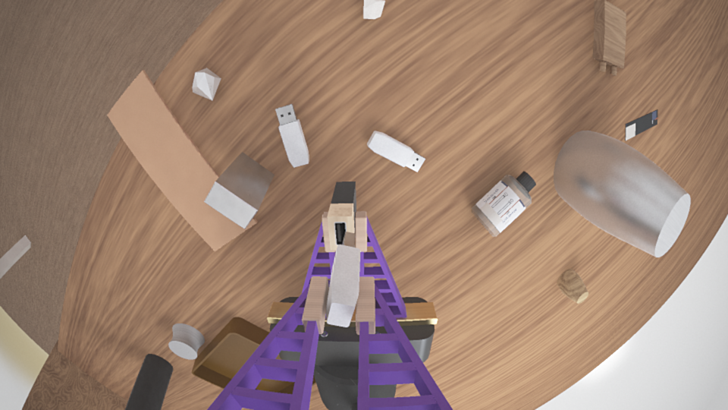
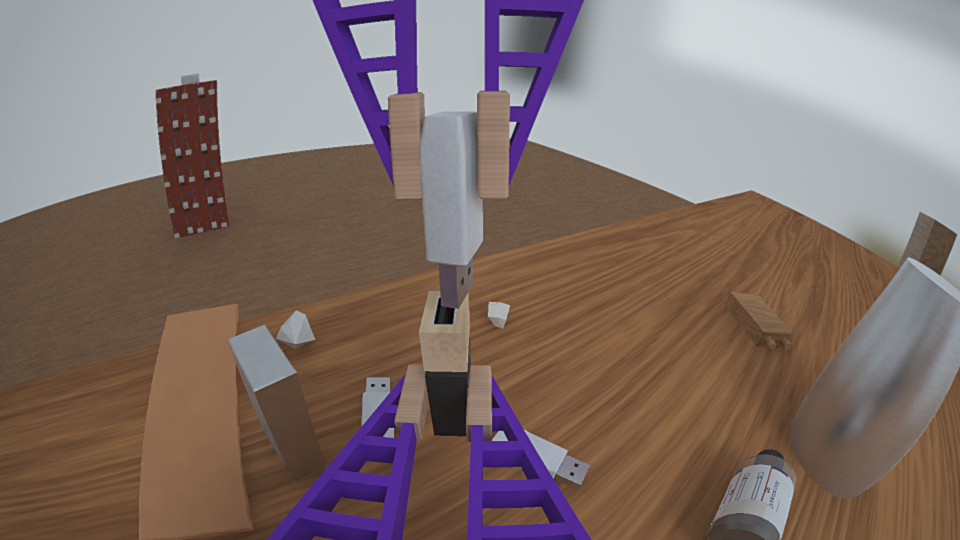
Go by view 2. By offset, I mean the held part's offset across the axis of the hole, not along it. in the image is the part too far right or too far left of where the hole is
too far right

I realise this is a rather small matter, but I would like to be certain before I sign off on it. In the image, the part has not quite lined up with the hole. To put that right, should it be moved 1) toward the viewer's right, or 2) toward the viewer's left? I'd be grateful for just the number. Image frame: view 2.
2

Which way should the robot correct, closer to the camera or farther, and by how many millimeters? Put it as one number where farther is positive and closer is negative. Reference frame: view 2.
+1.7 mm

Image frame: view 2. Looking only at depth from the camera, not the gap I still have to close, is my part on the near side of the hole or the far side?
It's on the near side.

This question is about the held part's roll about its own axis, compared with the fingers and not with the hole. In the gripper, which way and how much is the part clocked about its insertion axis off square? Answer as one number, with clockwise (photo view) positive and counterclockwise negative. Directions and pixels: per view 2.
14.9°

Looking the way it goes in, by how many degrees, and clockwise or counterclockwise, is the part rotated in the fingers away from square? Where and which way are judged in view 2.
It's rotated 14.9° clockwise away from square.

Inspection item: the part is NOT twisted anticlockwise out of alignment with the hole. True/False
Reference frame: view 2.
True
